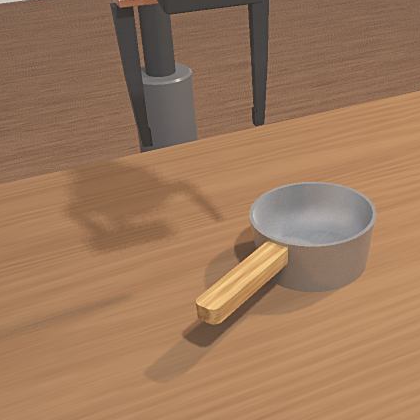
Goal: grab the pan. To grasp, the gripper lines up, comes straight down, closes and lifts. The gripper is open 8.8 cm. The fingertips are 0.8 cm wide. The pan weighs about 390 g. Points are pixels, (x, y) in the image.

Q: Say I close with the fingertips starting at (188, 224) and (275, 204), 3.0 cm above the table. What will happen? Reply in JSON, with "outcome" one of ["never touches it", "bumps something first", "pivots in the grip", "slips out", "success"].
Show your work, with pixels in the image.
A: Way in: clear.
Between the pads: nothing. They close 0.4 cm to the side of it.
Answer: {"outcome": "never touches it"}
